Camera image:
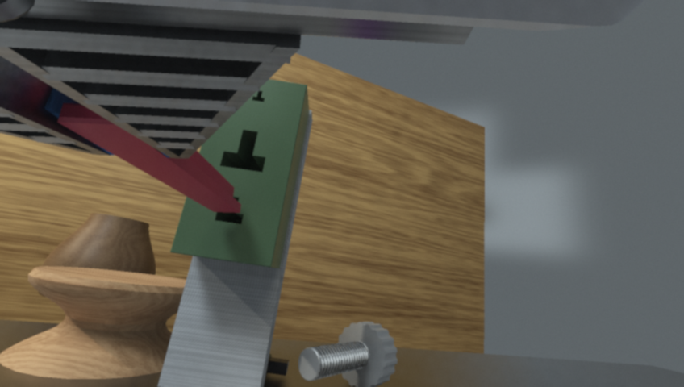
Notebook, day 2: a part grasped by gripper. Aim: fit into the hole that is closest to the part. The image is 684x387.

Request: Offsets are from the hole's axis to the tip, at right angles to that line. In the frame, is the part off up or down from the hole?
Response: up
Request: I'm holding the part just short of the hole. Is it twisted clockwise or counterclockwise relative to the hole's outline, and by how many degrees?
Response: Counterclockwise, 7 degrees.
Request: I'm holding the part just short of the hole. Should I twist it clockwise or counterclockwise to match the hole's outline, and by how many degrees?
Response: Clockwise, 7 degrees.
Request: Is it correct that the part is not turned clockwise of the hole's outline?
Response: Yes
